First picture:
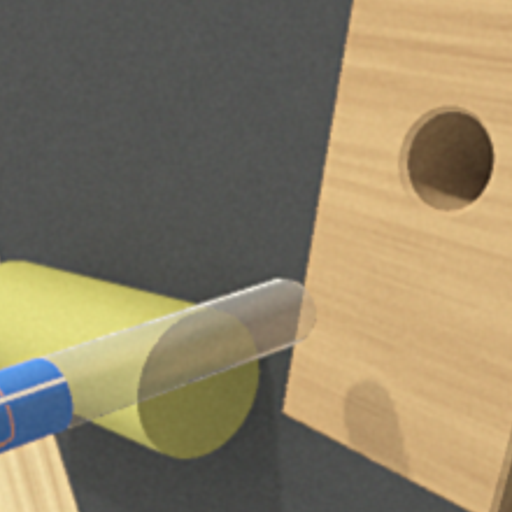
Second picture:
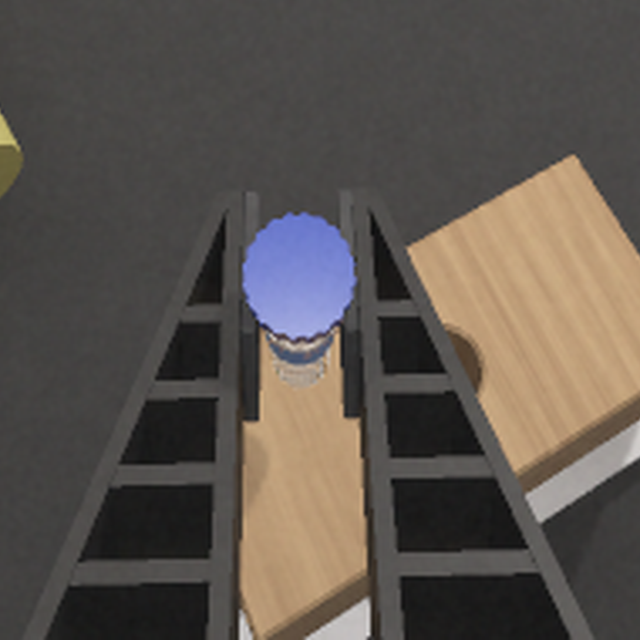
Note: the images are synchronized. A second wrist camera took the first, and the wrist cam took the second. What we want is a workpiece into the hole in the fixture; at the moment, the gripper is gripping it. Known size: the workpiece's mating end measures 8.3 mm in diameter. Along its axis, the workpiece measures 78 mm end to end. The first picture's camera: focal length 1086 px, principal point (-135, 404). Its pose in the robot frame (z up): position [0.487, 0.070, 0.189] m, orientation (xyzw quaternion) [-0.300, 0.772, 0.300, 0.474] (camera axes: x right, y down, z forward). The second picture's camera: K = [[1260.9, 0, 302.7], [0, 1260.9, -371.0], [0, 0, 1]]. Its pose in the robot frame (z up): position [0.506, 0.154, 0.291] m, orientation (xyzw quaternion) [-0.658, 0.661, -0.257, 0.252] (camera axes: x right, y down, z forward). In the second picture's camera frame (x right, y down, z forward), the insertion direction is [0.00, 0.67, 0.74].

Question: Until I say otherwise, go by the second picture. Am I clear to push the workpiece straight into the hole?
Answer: No. Tilt the workpiece's tail end 7° up in the image, pivoting on its tip. Shift the workpiece 21.4 mm right. Then push it straight in.
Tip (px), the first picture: (291, 310)
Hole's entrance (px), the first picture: (444, 162)
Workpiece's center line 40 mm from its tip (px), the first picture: (36, 399)
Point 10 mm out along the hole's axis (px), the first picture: (379, 171)
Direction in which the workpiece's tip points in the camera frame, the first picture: [0.86, -0.28, 0.44]
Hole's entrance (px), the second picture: (444, 369)
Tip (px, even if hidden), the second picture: (300, 355)
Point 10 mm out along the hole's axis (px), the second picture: (451, 352)
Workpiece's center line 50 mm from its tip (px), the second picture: (299, 312)
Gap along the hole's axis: 9.4 mm
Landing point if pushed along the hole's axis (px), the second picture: (300, 371)
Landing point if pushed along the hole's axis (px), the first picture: (347, 299)
